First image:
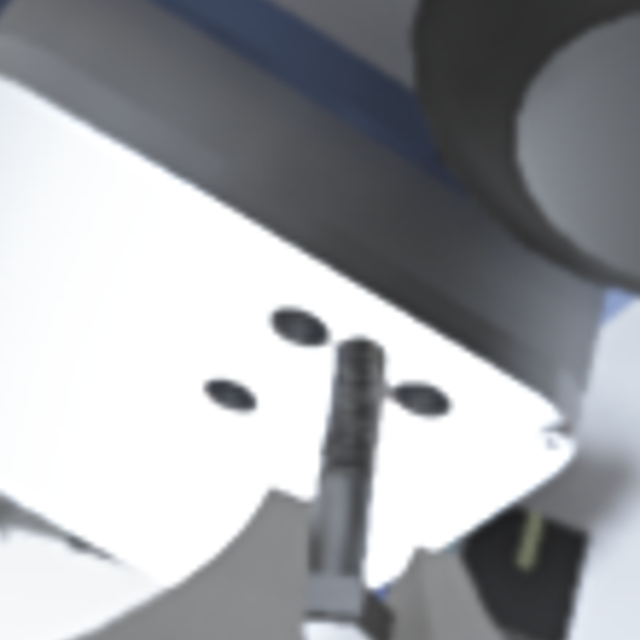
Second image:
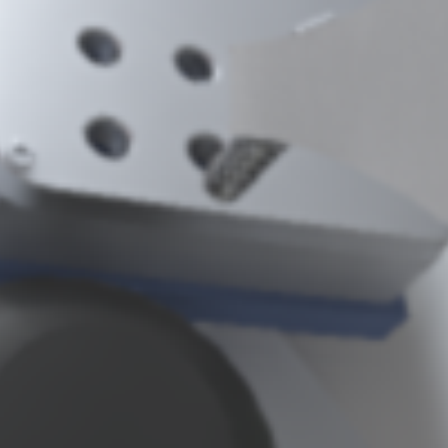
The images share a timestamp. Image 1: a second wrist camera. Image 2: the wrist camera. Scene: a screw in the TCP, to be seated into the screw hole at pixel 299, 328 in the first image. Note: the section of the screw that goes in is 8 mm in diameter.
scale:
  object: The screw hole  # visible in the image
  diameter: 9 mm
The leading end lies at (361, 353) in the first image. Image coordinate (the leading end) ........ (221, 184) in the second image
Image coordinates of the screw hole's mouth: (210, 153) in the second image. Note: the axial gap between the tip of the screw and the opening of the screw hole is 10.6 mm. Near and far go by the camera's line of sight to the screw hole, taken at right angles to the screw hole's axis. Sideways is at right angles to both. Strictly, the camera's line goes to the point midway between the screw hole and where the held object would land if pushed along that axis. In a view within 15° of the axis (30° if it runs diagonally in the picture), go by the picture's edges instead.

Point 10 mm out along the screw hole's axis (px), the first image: (278, 381)
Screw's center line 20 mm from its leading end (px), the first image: (347, 467)
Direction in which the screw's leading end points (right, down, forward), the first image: [0.11, -0.62, 0.78]
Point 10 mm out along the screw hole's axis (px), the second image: (232, 123)
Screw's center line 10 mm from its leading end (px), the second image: (243, 161)
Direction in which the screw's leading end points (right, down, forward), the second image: [-0.18, 0.46, 0.87]
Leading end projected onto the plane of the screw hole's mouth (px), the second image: (197, 216)
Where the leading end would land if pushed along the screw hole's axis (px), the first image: (382, 294)
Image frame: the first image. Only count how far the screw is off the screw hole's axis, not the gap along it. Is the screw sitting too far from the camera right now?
No
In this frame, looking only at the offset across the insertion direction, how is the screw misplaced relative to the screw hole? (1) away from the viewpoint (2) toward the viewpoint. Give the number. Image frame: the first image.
2
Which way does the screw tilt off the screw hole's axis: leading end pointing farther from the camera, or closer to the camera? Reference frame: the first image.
Farther
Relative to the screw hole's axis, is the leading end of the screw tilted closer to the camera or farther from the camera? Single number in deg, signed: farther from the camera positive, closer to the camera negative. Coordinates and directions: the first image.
+10
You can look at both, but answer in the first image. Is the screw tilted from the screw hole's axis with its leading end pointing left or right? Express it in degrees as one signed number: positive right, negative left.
-8
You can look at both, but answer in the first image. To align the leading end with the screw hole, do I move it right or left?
Left
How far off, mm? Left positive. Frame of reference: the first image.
-9 mm
